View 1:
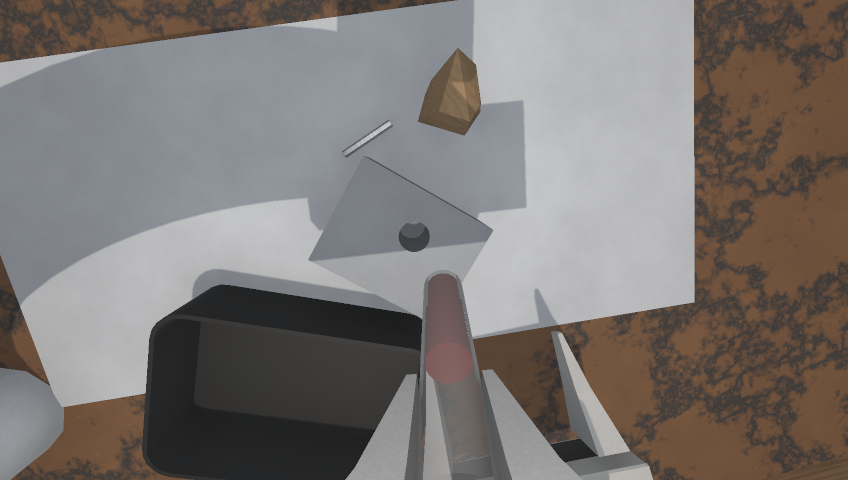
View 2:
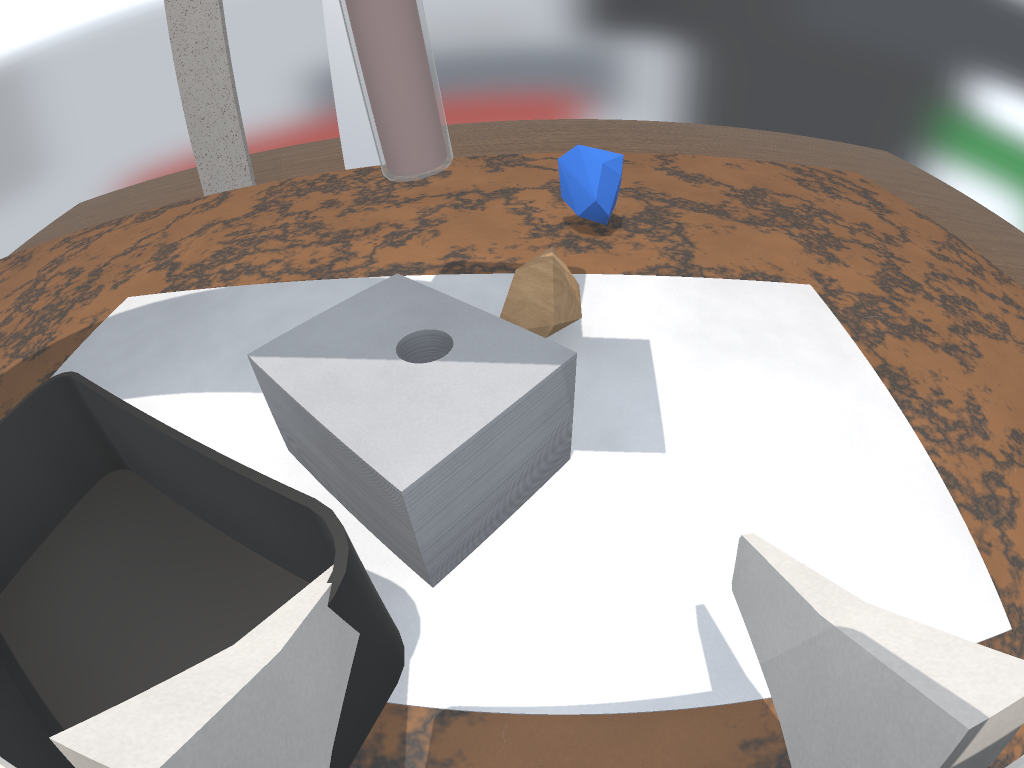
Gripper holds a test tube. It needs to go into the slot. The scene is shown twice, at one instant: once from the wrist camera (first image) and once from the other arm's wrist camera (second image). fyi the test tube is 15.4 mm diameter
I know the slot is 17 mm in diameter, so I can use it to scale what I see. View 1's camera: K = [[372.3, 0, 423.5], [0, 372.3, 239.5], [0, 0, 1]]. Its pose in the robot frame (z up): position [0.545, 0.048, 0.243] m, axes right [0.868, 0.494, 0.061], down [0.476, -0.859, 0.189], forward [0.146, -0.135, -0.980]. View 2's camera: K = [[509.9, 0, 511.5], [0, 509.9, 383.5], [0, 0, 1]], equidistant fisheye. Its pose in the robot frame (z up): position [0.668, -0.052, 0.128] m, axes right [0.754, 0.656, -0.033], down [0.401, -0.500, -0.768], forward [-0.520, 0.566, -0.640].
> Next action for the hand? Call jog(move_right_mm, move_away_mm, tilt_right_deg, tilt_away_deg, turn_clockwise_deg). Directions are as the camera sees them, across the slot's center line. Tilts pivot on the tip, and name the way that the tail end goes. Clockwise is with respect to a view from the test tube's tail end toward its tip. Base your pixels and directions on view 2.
jog(-4.6, 13.4, 6, 4, 0)
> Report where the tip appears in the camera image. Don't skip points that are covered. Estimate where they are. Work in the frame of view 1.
[442, 286]
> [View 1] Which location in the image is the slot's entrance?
[414, 236]
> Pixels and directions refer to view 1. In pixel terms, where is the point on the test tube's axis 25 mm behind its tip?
[445, 316]
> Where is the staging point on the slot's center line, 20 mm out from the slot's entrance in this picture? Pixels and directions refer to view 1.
[415, 244]
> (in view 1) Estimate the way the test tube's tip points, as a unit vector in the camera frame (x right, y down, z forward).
[0.02, -0.29, 0.96]
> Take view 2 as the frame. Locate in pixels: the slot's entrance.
[424, 345]
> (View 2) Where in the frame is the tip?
[418, 168]
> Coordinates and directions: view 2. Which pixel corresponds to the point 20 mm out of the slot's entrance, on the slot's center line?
[414, 285]
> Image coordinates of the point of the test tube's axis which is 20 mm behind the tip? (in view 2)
[398, 80]
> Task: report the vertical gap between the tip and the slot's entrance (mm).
55.2
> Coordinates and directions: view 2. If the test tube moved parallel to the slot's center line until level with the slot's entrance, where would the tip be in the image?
[444, 370]
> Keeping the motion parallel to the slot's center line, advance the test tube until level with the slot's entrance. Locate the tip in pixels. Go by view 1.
[431, 255]
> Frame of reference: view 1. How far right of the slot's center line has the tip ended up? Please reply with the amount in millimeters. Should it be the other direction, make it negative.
9.6
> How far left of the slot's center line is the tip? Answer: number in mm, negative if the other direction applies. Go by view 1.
-9.6
